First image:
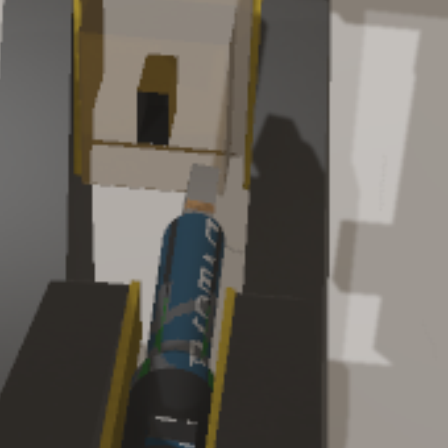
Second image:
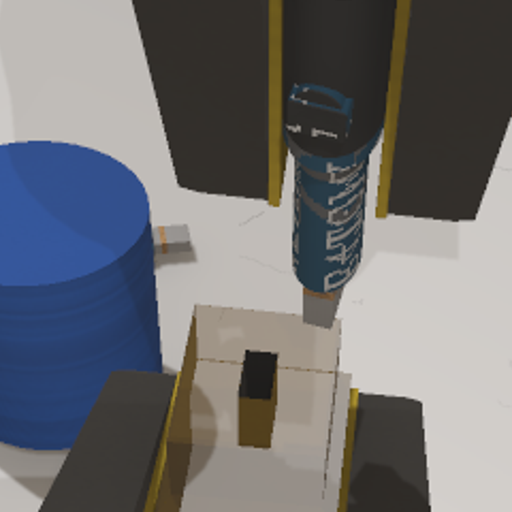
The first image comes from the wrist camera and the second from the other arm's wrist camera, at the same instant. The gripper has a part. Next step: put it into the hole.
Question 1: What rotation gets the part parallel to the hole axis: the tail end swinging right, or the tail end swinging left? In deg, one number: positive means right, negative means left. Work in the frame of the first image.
-2
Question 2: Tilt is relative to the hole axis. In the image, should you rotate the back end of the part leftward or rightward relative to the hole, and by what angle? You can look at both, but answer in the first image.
Leftward, 2°
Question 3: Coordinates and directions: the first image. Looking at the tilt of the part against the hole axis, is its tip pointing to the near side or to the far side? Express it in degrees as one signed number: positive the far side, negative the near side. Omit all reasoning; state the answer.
-11
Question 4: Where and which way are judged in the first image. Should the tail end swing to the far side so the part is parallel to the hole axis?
no
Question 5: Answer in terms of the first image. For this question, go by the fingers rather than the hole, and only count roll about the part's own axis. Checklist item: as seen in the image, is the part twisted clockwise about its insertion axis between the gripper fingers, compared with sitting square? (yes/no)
Yes
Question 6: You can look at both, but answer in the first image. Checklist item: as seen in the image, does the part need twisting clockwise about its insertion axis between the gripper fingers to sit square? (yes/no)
No
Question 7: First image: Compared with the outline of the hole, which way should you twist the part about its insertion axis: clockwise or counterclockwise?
Twist it counterclockwise.
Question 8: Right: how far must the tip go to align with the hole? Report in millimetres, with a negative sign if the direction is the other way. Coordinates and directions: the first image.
-6
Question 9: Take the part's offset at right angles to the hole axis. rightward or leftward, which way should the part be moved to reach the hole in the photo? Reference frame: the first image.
leftward
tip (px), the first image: [201, 184]
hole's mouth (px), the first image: [152, 118]
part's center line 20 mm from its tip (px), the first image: [180, 336]
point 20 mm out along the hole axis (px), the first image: [126, 227]
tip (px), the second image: [324, 302]
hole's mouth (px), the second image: [257, 374]
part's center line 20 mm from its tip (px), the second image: [331, 169]
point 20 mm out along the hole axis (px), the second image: [257, 228]
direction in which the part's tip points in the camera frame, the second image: [-0.11, 0.45, 0.89]
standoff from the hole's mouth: 12 mm
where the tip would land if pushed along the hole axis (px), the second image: [320, 381]
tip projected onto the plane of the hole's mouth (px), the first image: [212, 124]
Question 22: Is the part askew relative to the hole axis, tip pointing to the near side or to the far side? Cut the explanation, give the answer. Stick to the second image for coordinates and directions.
far side
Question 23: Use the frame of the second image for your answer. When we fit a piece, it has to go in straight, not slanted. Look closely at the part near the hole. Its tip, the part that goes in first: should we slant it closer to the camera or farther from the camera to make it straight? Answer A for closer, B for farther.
A
